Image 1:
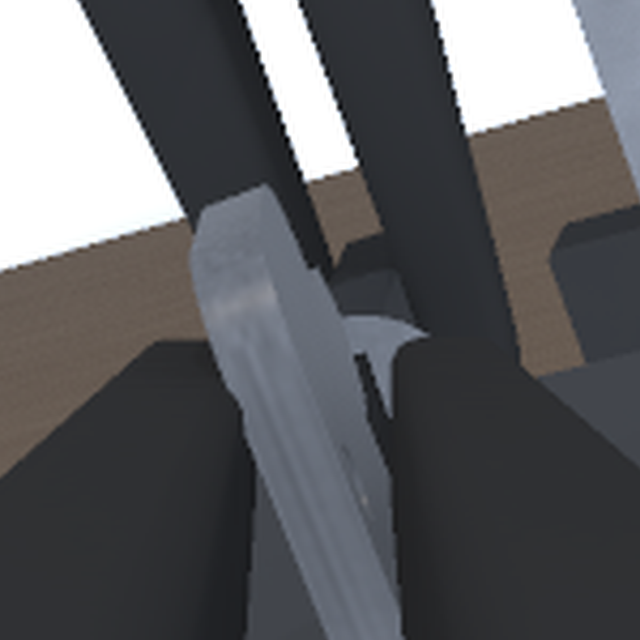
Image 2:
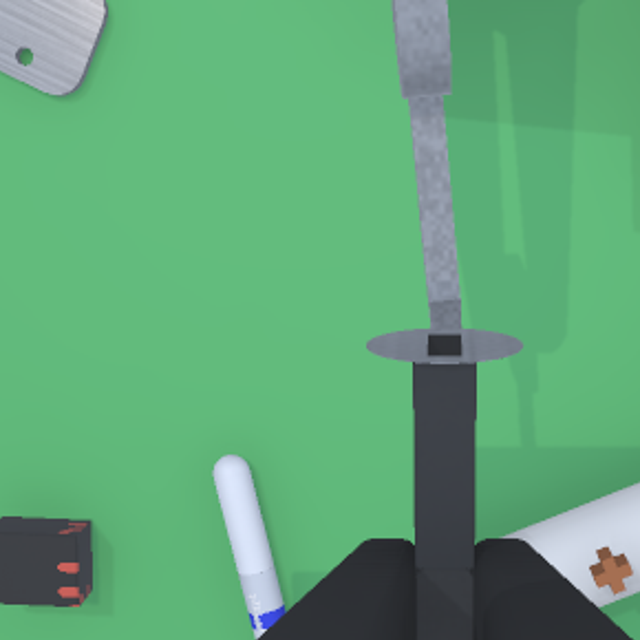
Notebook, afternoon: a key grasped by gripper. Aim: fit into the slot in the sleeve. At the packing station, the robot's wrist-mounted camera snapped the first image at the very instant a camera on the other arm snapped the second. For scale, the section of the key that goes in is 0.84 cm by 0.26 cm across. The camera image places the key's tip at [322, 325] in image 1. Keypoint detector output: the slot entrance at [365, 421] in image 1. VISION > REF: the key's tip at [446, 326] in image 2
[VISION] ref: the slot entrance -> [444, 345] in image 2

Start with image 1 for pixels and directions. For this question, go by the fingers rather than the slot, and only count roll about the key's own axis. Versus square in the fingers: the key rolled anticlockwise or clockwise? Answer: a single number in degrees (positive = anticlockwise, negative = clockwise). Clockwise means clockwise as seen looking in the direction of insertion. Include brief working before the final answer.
Across its leading end, its midline runs from [304, 332] to [340, 318]
Square in the fingers, that would run from [302, 325] to [342, 324]
So it's rolled about 21° anticlockwise
Answer: +21
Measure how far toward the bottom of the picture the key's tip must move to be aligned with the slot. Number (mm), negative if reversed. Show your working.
Leading end at [322, 325], slot at [365, 421]
Gap along the axis ≈ 3.3 mm
Pushed straight in, it lands at [326, 313]
Its miss has a component of 106.6 px toward the top of the picture
Scale that way ≈ 14.67 px/mm
Offset = 106.6 / 14.67 = 7.3 mm
Answer: +7.3
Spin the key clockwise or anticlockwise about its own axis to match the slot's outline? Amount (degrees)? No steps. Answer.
3° clockwise
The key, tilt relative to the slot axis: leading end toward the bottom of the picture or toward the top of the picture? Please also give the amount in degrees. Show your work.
Leading end at [322, 325]
30 mm back along its center line: [323, 443]
If it were straight, that would be at [272, 455]
The difference has a component of 12.3 px toward the top of the picture
At about 18.4 px/mm, that's 12.3 / 18.4 = 0.7 mm
Its back end leans asin(0.7 / 30) = 1° that way, so its leading end points toward the bottom of the picture
Answer: 1° down
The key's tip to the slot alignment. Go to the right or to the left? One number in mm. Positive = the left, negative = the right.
-2.6
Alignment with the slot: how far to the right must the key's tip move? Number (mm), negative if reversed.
+2.6
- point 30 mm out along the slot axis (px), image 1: [326, 568]
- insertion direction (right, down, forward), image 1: [0.10, -0.19, 0.98]
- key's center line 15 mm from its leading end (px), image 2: [428, 142]
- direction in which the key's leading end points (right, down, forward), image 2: [0.09, 0.93, 0.35]
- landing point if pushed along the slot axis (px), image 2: [446, 365]
